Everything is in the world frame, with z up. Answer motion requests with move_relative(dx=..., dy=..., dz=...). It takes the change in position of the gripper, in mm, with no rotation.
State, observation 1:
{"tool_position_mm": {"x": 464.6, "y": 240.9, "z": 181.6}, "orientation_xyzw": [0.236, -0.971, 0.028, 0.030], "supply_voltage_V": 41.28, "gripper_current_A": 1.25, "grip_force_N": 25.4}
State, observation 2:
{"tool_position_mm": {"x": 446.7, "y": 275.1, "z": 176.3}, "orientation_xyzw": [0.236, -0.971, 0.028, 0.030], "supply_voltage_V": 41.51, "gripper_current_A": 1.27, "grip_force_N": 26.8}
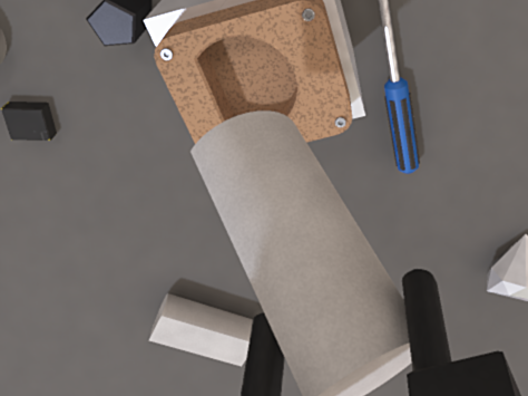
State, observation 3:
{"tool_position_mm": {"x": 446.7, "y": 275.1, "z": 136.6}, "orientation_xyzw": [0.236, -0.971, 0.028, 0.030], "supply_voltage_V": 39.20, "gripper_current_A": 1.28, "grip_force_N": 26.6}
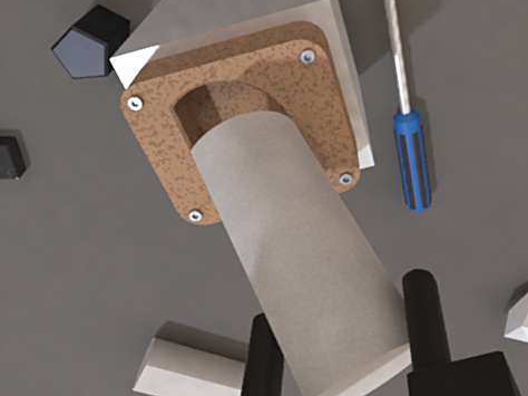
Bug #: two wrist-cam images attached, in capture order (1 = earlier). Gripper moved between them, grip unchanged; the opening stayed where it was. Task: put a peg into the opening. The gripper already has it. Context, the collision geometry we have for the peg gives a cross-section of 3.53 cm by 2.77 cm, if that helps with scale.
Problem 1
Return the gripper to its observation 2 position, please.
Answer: move_relative(dx=0.0, dy=0.0, dz=39.7)

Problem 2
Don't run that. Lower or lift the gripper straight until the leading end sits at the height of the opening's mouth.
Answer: move_relative(dx=0.0, dy=0.0, dz=-11.6)

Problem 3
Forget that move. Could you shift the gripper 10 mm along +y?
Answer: move_relative(dx=0.0, dy=10.0, dz=0.0)
